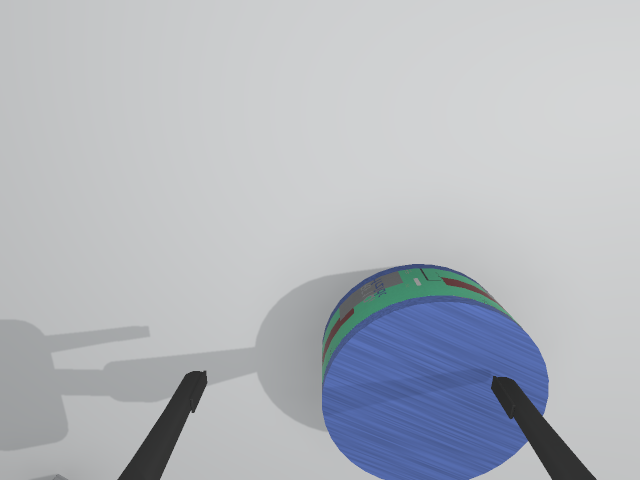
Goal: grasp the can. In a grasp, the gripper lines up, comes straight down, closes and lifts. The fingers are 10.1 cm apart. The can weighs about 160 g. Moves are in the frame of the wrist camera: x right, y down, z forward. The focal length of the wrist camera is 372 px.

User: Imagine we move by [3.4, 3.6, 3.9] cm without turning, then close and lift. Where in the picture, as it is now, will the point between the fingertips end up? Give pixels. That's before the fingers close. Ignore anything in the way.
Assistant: [417, 425]

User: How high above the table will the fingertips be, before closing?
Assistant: 1.4 cm

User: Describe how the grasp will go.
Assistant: It slips out as the fingers close.

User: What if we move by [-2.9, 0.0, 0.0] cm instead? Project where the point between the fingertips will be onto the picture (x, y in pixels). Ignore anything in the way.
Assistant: [267, 379]

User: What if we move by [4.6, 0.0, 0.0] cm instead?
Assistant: [478, 379]

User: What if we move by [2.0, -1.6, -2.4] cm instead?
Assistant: [424, 356]
